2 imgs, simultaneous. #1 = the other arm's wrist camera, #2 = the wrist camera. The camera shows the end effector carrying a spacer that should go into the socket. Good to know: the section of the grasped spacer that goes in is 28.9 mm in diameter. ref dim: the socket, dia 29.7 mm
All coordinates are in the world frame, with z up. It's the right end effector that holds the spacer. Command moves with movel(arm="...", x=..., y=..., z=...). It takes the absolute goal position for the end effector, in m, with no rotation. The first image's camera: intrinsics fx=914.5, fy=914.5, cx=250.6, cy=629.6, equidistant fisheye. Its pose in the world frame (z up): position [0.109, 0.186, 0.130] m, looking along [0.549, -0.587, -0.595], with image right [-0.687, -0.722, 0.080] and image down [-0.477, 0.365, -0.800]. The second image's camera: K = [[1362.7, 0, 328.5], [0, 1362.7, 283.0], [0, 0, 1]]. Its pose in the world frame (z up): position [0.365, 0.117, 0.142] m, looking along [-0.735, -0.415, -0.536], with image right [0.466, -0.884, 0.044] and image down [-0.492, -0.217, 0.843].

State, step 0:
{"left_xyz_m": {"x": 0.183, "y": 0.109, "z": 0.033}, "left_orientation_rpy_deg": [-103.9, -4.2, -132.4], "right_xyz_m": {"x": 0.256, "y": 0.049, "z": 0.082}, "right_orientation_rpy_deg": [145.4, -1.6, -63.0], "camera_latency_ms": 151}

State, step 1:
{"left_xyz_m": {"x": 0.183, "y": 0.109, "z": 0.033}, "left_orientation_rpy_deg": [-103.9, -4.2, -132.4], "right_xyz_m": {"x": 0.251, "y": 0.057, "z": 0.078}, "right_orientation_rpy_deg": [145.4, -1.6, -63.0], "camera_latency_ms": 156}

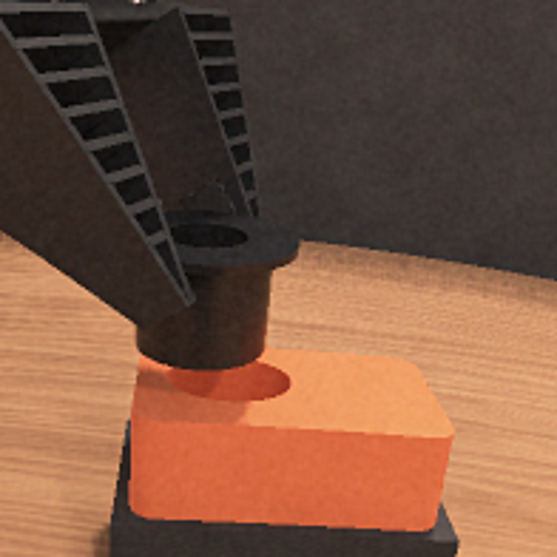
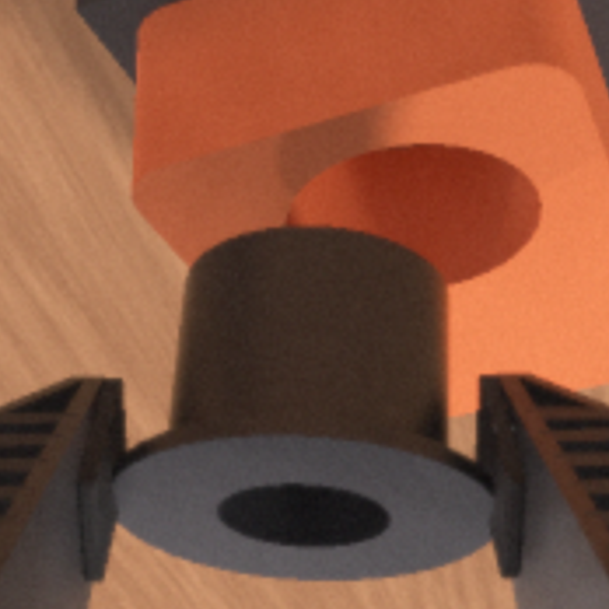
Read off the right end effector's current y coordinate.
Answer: 0.057 m
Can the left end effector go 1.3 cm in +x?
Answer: movel(arm="left", x=0.196, y=0.109, z=0.033)
